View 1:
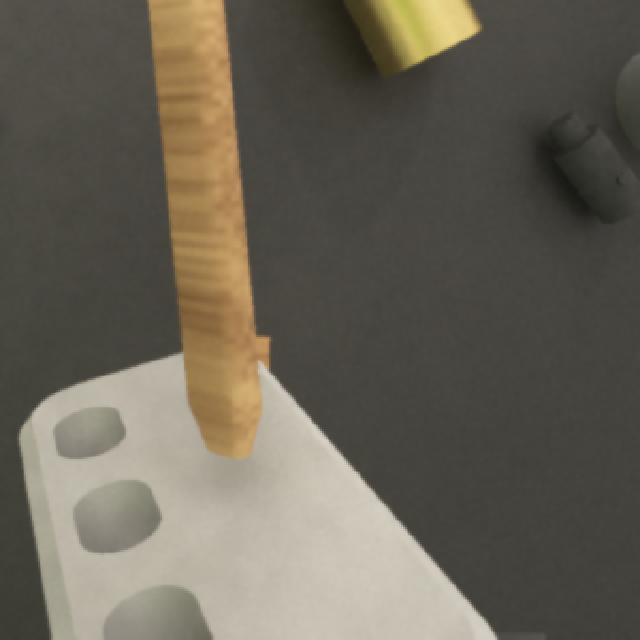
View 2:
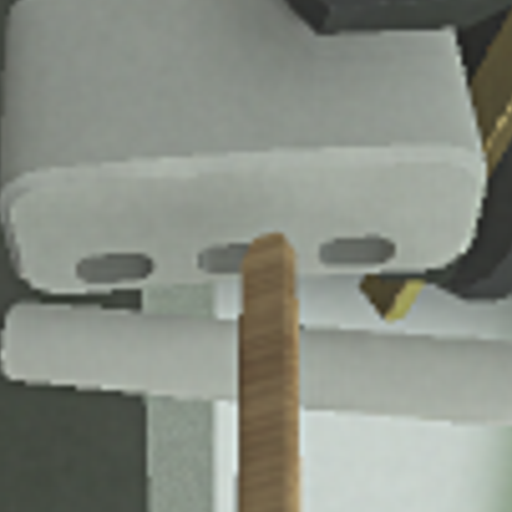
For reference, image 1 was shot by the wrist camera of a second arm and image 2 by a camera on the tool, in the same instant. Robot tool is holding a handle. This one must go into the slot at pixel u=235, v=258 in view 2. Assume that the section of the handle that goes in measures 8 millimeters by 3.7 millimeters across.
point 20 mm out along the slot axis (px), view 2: (246, 374)
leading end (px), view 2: (268, 239)
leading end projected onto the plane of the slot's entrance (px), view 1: (238, 498)
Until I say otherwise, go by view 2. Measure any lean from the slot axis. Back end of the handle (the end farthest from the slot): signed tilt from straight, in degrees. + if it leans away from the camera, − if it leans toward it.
-6°
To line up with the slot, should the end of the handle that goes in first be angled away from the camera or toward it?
toward
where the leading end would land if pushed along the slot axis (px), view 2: (265, 213)
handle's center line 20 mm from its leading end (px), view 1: (207, 224)
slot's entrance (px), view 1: (116, 514)
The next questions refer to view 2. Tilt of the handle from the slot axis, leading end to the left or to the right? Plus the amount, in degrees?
4 deg right
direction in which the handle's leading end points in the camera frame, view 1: [0.09, 1.00, 0.03]
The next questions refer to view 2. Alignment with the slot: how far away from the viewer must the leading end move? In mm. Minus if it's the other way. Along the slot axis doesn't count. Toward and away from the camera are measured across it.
10.0
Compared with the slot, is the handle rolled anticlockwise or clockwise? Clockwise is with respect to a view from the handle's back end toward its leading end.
anticlockwise
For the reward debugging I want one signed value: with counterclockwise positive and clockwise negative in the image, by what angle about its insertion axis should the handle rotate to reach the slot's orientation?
-26°
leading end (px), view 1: (229, 450)
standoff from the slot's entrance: 4.7 mm
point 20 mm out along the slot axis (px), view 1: (73, 303)
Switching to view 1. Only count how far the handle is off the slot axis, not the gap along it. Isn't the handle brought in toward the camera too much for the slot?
Yes
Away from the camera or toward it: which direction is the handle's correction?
Away from the camera.
